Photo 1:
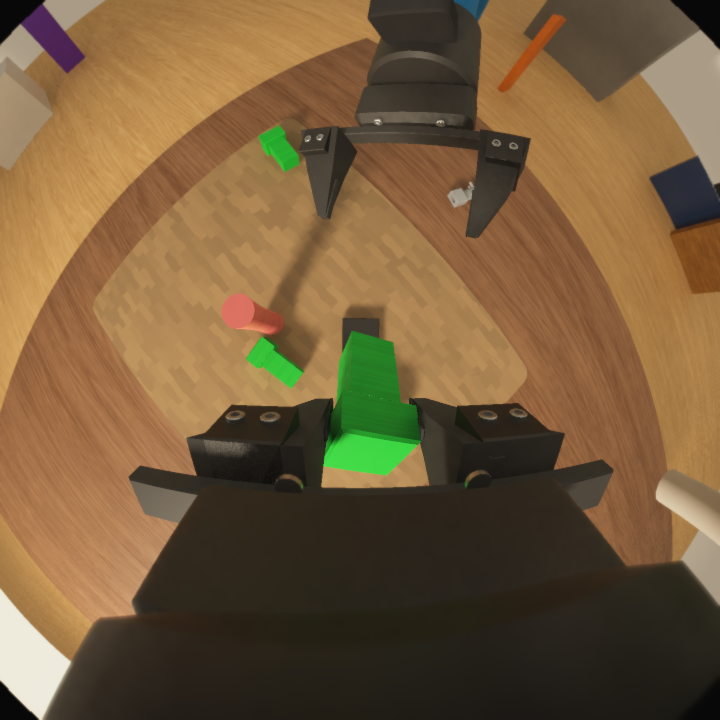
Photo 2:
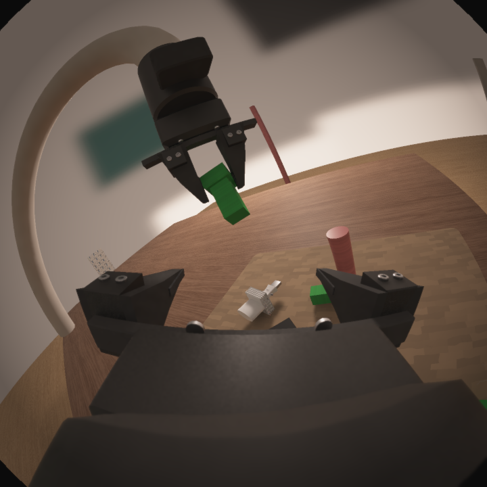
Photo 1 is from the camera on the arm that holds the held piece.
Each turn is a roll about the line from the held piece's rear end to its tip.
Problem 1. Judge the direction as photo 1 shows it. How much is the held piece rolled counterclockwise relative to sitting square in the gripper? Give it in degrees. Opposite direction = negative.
-19

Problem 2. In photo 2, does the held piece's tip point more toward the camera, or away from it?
toward

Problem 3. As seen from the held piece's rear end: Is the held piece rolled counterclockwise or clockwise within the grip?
clockwise

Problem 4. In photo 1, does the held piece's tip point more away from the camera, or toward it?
away

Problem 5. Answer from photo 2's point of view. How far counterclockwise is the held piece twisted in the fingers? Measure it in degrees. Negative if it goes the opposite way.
+19

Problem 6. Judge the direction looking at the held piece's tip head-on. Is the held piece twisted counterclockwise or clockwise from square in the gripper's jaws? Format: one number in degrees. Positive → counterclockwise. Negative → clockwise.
+19
